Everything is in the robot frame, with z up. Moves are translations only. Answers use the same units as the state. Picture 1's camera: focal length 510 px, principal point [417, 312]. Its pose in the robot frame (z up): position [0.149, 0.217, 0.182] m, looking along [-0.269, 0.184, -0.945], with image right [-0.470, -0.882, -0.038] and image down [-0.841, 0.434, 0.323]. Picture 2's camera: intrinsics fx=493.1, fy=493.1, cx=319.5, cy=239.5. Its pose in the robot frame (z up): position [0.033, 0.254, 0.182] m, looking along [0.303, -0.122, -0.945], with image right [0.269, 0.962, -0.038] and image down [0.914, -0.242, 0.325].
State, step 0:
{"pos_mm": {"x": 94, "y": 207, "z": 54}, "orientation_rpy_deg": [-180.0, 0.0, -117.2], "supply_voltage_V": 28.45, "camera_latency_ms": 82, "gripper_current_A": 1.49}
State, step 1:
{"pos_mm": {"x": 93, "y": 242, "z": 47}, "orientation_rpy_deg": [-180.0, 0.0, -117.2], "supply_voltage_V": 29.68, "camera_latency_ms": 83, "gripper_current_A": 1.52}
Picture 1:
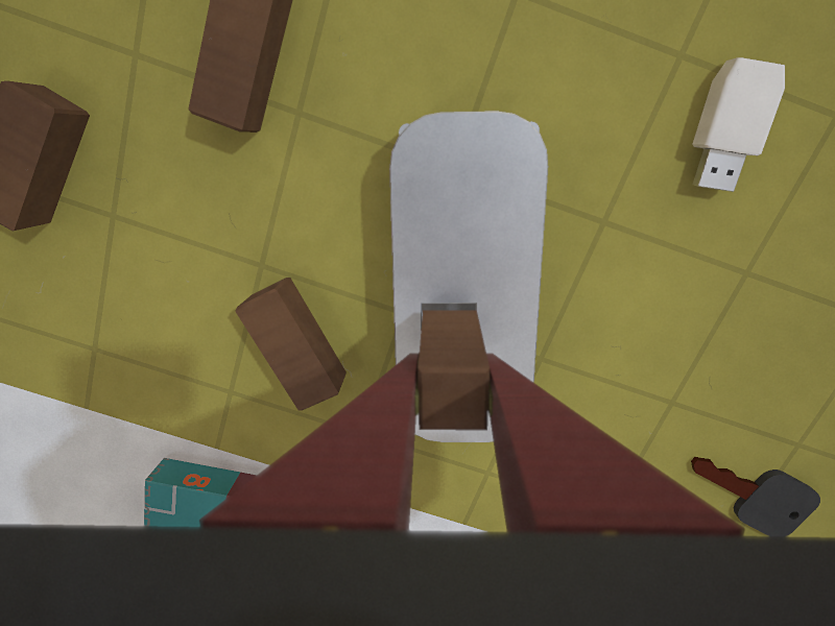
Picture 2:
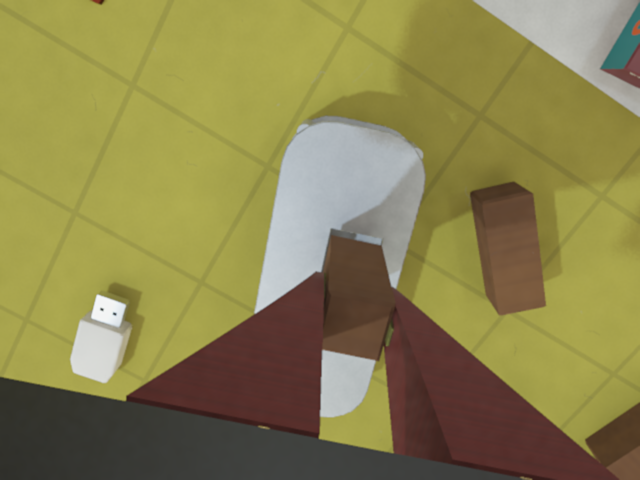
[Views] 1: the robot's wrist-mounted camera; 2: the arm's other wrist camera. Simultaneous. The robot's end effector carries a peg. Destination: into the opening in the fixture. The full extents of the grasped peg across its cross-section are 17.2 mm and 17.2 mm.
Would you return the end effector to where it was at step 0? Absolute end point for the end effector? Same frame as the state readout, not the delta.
{"x": 94, "y": 207, "z": 54}
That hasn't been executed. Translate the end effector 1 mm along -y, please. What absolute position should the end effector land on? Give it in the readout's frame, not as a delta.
{"x": 93, "y": 241, "z": 47}
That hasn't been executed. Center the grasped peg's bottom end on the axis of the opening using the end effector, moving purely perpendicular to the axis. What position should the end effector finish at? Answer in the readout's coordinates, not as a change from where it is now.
{"x": 93, "y": 242, "z": 47}
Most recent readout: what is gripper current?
1.52 A
